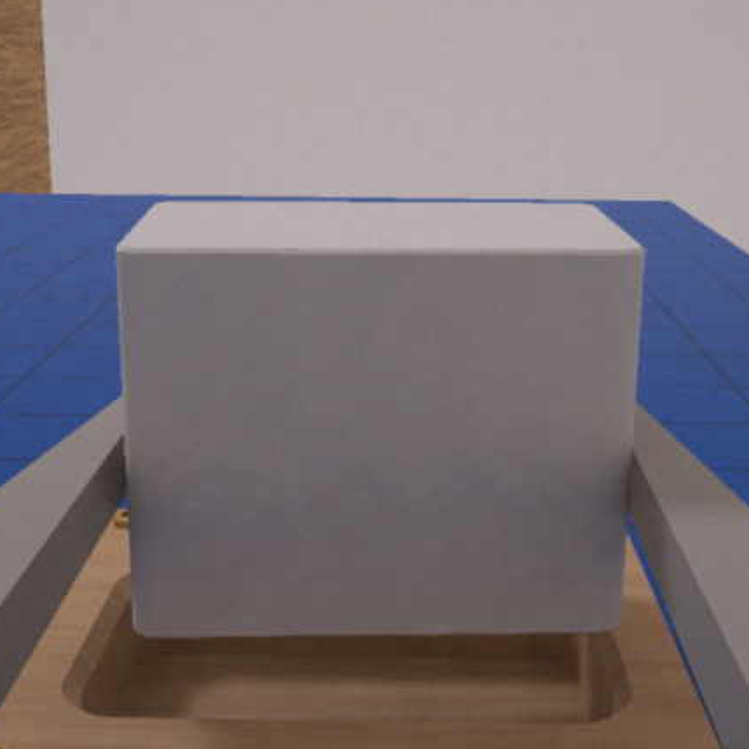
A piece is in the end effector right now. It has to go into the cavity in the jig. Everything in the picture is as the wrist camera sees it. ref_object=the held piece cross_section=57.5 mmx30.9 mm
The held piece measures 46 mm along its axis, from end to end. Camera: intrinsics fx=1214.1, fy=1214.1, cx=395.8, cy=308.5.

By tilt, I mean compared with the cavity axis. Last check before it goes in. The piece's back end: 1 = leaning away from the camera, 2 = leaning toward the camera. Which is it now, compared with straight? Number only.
2

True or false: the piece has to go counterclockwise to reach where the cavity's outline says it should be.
False.

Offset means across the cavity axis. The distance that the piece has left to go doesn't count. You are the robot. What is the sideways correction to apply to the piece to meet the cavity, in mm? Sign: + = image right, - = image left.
-3.1 mm

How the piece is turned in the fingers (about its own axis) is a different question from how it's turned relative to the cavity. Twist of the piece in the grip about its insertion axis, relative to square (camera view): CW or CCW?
CCW
